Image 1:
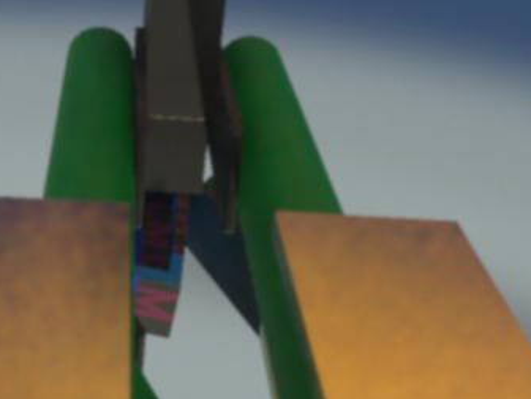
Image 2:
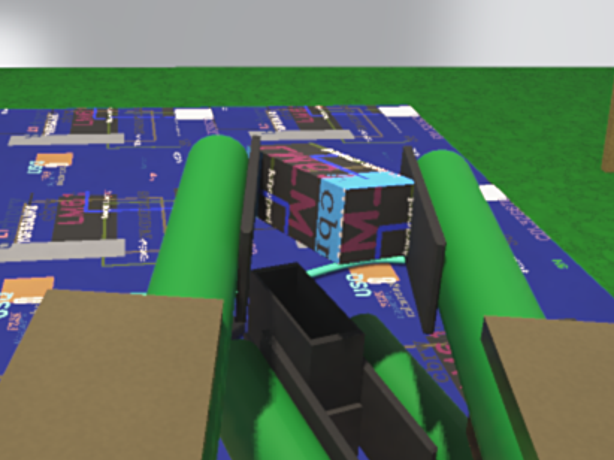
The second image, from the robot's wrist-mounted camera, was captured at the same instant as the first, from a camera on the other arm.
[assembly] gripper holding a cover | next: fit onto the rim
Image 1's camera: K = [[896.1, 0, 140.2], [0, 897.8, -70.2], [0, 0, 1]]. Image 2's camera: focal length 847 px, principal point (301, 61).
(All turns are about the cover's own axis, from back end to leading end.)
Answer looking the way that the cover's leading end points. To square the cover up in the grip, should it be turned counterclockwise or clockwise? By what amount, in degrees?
30.8° clockwise

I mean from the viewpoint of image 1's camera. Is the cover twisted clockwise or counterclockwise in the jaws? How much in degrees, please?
30.8° clockwise
